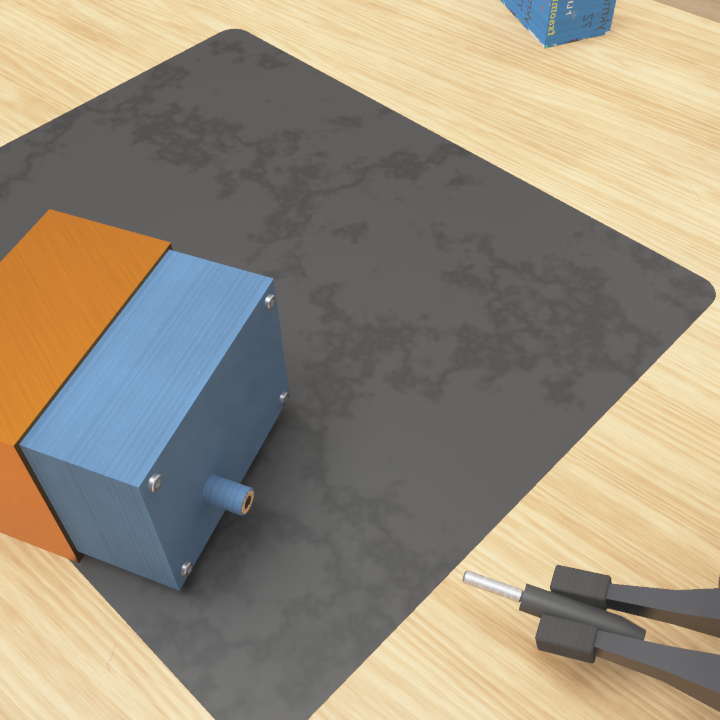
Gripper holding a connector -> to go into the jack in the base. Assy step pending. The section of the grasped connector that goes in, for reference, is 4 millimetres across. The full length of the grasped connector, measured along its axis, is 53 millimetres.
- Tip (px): [463, 576]
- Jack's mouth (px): [247, 502]
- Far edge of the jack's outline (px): [249, 502]
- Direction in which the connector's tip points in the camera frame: [-0.93, -0.27, 0.26]
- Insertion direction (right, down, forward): [-0.93, -0.27, 0.26]
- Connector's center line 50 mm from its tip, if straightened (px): [632, 635]
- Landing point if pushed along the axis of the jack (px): [247, 500]
